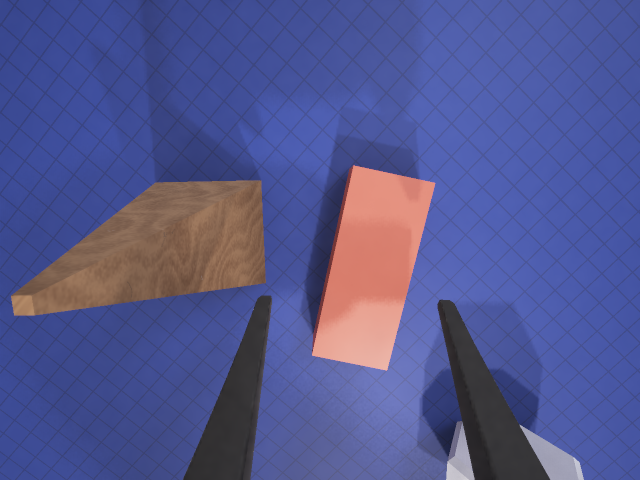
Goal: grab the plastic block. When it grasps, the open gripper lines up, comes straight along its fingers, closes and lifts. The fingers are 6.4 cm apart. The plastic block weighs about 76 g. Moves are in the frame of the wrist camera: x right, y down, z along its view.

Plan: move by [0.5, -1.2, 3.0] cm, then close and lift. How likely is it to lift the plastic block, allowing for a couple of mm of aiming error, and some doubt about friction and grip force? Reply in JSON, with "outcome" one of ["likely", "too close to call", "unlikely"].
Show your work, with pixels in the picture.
Open fingertips: [290, 261] and [424, 265]
Their height above the table: 2.2 cm
Way in: clear.
The fingers overlap it by 0.3 cm from their tips.
Width at the pads: 3.8 cm
Once gripped, the pads press on it about 15° from head-on.
Weight: about 76 g
Center of mass: [367, 267]
The pads can hold that.
Answer: {"outcome": "likely"}
